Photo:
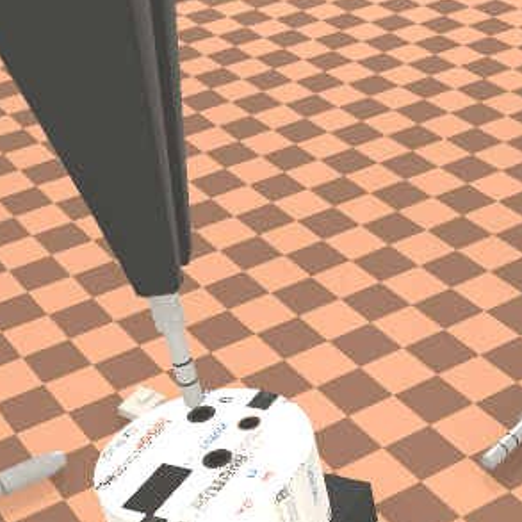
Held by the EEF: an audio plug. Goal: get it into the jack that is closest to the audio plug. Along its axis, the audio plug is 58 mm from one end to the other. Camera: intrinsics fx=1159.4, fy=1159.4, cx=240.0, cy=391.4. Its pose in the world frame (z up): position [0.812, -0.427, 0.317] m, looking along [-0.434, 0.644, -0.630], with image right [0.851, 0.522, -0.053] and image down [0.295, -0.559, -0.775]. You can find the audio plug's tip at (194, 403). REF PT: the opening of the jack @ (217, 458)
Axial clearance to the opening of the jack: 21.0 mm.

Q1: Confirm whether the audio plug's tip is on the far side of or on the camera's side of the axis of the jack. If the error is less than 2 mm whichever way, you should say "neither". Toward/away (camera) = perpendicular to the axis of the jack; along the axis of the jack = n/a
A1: far side

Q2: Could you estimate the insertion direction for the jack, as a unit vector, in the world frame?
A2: [0.19, 0.00, -0.98]

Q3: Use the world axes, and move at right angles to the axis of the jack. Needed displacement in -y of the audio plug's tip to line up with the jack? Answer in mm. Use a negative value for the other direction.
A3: +1

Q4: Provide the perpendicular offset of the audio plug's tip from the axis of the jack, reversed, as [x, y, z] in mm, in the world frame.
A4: [3.5, -0.8, 0.7]

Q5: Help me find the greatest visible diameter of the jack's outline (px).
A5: 21

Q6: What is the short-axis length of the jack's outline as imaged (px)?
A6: 12

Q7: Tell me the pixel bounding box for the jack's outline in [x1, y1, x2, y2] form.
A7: [207, 452, 227, 465]

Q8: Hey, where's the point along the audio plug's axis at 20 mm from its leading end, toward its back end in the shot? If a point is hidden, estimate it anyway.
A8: (179, 351)

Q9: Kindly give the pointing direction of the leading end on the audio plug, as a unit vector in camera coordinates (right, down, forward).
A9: [0.22, 0.82, 0.53]

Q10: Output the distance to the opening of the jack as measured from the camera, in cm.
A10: 38.2 cm

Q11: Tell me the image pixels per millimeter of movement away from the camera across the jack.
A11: 1.8

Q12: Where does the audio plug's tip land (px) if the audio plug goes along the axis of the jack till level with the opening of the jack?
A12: (209, 455)
